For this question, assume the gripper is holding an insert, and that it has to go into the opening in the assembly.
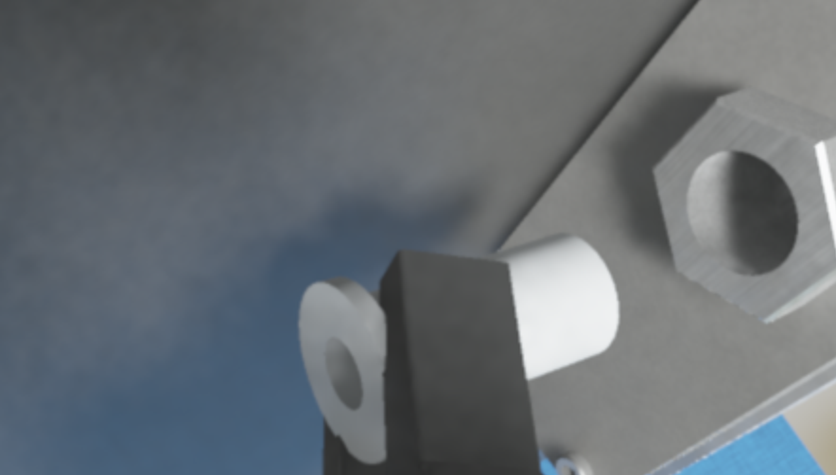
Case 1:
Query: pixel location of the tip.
(573, 294)

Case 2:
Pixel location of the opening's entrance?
(740, 214)

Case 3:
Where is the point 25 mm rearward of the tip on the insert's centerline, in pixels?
(357, 368)

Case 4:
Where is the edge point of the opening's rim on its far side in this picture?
(694, 234)

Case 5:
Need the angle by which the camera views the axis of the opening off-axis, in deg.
41°

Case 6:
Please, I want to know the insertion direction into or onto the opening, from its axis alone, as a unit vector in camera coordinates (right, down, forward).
[0.84, -0.33, 0.43]

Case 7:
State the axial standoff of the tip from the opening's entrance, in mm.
16.8 mm

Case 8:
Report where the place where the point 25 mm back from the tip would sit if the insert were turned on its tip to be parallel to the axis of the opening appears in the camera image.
(369, 382)

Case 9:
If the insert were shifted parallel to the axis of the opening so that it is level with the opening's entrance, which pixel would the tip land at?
(687, 244)

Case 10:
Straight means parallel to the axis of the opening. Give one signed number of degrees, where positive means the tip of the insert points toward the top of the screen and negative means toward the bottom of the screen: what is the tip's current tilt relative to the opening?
-4

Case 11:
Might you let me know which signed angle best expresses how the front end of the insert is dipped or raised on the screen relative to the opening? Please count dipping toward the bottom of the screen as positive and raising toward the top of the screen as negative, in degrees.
+4°

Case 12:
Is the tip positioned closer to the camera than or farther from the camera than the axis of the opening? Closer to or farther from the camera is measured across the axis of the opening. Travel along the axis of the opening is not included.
Farther

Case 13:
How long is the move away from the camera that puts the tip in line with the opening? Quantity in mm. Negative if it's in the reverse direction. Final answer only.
-7.9

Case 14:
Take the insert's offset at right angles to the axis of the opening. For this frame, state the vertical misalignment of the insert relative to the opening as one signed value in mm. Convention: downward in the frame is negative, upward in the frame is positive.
-0.8 mm

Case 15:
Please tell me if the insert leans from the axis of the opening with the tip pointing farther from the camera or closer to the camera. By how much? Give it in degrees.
Closer, 3°

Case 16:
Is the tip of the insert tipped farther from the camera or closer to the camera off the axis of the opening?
Closer
